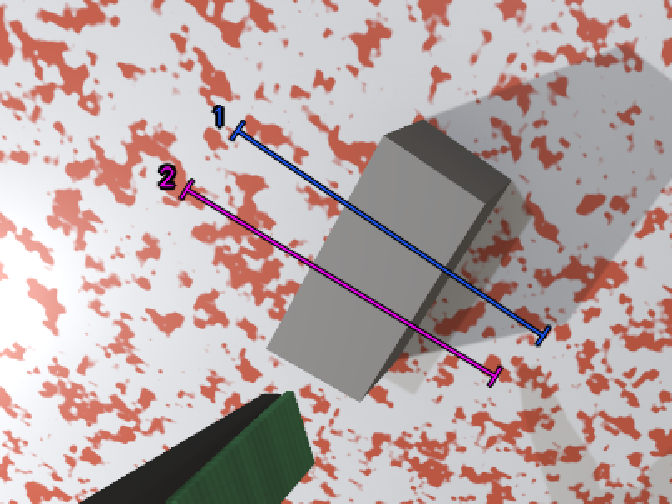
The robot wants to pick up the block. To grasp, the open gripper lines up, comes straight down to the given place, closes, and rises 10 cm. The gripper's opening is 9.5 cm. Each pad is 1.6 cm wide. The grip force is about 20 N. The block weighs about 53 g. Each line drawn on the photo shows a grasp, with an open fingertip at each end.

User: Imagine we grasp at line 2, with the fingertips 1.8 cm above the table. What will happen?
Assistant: It's held firmly, and lifts cleanly.
